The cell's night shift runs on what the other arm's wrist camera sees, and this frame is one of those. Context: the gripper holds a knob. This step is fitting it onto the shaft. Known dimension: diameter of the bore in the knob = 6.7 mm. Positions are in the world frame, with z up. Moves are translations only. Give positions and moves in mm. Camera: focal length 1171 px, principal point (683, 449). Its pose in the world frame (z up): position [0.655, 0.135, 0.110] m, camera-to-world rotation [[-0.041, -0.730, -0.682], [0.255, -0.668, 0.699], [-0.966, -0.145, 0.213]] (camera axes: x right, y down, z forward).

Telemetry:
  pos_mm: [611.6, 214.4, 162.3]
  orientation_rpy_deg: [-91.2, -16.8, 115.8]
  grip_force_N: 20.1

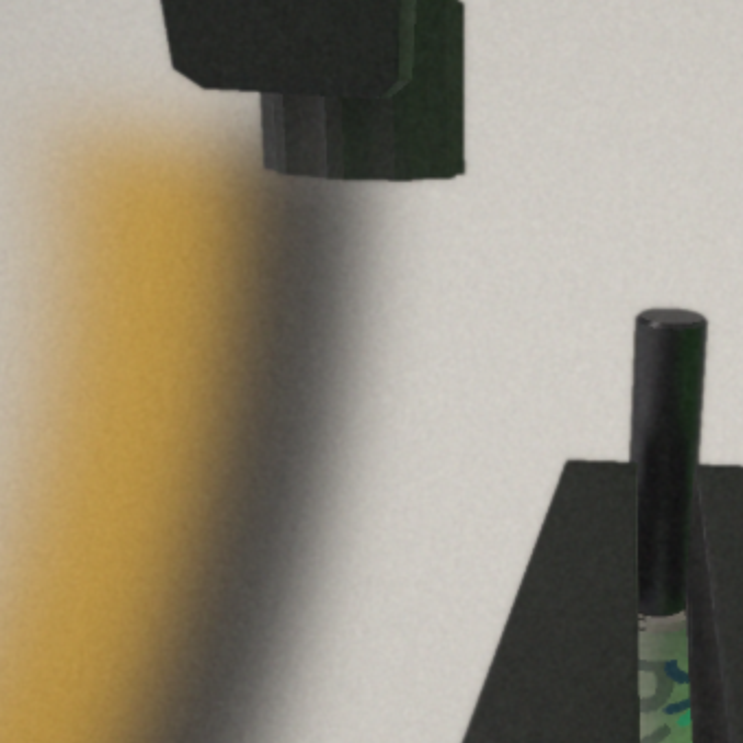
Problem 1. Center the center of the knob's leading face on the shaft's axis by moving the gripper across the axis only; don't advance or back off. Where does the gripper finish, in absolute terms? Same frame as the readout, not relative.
[609.9, 219.0, 136.5]
